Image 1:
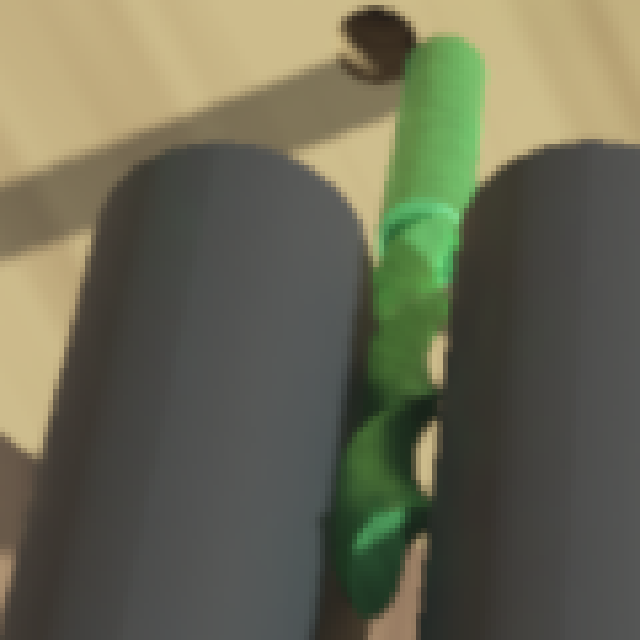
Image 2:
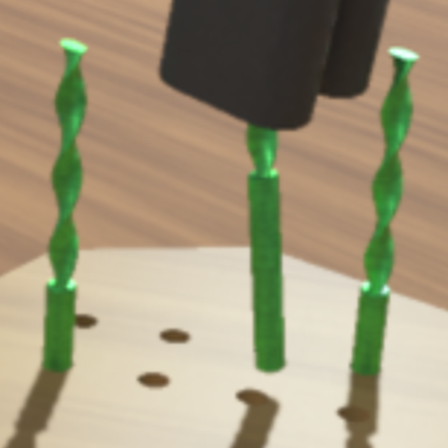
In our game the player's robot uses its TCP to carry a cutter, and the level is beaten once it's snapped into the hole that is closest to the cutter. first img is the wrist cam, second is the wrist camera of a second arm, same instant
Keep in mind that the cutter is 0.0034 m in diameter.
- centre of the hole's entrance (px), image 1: (376, 45)
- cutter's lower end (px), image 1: (446, 71)
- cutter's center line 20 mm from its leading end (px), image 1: (424, 230)
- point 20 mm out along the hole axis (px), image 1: (338, 275)
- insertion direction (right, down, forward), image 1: [0.02, -0.56, 0.83]
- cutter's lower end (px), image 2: (270, 368)
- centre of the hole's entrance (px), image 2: (252, 396)
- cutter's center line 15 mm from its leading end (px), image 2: (265, 236)
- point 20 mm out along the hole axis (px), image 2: (268, 226)
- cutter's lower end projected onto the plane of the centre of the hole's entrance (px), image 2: (268, 387)
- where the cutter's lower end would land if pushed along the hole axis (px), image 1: (449, 48)
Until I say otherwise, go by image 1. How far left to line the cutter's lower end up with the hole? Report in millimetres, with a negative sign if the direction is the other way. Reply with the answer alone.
+3
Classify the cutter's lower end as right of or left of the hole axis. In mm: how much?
3 mm right
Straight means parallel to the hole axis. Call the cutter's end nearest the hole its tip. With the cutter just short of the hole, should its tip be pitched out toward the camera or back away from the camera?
Out toward the camera
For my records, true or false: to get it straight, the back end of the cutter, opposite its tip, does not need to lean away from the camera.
False
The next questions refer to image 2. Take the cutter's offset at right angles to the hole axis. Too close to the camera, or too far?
Too far.
